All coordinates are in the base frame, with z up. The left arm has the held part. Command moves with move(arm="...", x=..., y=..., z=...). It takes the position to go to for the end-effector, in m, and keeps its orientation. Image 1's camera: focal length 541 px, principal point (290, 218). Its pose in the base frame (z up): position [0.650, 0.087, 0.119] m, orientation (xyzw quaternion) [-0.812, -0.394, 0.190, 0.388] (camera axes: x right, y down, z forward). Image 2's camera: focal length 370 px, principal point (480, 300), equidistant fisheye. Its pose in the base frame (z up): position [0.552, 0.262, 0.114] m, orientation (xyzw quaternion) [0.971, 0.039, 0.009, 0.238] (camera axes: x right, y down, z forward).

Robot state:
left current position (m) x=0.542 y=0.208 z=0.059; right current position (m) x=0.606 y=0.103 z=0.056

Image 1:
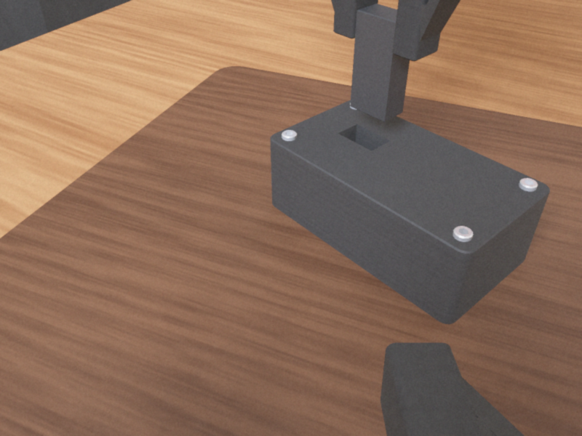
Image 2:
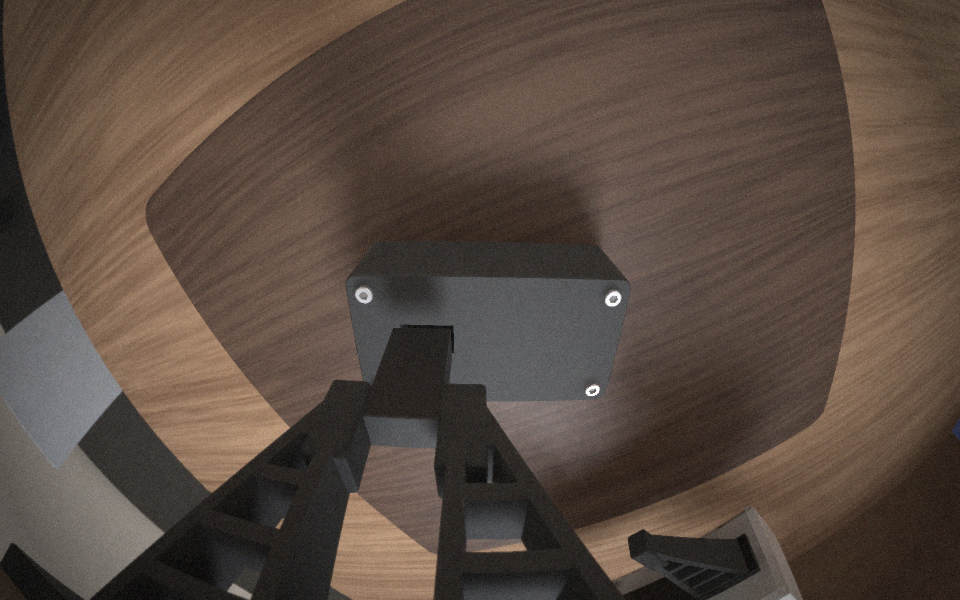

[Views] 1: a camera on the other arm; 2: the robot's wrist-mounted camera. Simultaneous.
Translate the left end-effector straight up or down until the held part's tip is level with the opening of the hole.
move(arm="left", x=0.542, y=0.208, z=0.051)
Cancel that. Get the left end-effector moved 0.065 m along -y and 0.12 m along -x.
move(arm="left", x=0.422, y=0.143, z=0.059)
